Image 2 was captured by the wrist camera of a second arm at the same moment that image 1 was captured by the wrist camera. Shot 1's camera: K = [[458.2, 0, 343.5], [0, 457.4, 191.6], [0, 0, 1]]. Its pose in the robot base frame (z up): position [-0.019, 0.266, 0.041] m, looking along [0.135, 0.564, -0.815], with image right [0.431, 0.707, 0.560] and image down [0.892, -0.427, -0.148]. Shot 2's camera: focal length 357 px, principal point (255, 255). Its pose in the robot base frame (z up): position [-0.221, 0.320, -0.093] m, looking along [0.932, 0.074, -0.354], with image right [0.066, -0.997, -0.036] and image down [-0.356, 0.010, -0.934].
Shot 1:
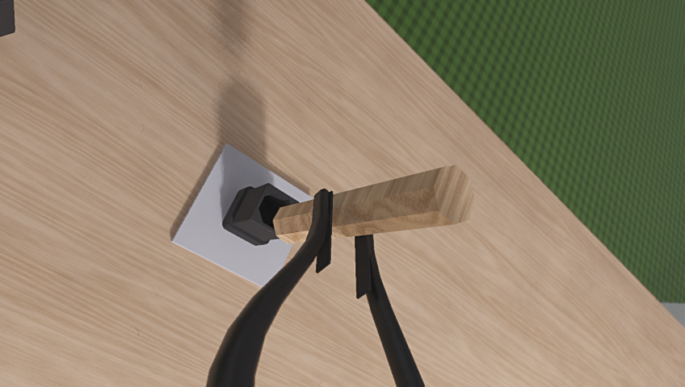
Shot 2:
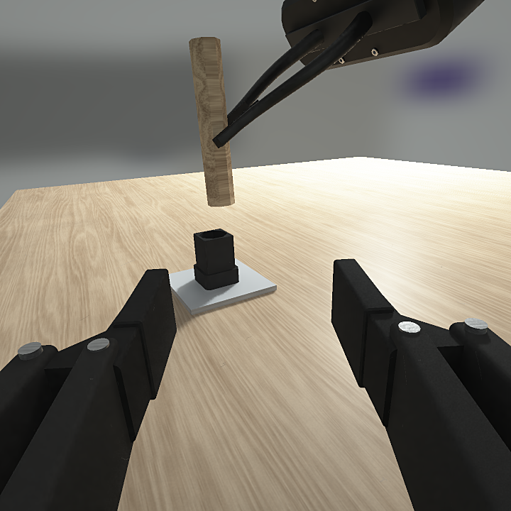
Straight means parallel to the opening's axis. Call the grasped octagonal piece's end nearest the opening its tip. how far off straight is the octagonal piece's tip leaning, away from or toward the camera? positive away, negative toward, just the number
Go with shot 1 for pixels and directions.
-2.3°
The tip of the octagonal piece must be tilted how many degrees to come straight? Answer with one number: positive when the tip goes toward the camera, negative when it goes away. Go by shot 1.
-2.3°
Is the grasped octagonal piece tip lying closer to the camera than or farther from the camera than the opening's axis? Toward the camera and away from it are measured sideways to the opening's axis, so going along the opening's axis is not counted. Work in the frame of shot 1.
closer
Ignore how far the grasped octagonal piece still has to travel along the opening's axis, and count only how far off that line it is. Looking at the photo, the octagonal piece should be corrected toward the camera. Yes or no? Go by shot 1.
No
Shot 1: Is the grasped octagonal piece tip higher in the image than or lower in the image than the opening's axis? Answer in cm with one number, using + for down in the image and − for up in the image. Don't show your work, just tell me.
0.8
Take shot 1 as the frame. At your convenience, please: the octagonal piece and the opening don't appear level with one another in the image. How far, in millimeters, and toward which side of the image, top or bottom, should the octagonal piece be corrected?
Toward the top, 8 mm
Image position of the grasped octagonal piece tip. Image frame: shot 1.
(290, 224)
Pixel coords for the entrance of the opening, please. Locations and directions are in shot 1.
(276, 210)
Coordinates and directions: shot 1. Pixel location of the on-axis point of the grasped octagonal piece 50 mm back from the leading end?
(358, 211)
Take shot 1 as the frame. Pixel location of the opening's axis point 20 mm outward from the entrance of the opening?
(295, 205)
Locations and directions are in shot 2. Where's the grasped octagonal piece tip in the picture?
(221, 204)
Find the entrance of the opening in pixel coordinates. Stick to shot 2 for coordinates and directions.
(213, 234)
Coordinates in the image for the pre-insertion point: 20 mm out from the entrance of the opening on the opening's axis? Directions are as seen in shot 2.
(210, 205)
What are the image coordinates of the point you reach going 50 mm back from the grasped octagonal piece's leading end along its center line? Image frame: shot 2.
(213, 124)
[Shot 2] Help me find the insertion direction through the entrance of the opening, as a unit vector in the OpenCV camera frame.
[0.04, 0.93, 0.35]
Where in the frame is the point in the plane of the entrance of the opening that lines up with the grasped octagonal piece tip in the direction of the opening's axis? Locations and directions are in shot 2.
(223, 231)
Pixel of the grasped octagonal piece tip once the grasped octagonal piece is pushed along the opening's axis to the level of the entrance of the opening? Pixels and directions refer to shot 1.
(272, 227)
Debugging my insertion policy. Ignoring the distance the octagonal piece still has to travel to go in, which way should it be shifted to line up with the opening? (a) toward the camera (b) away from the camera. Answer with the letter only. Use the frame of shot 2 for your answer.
a
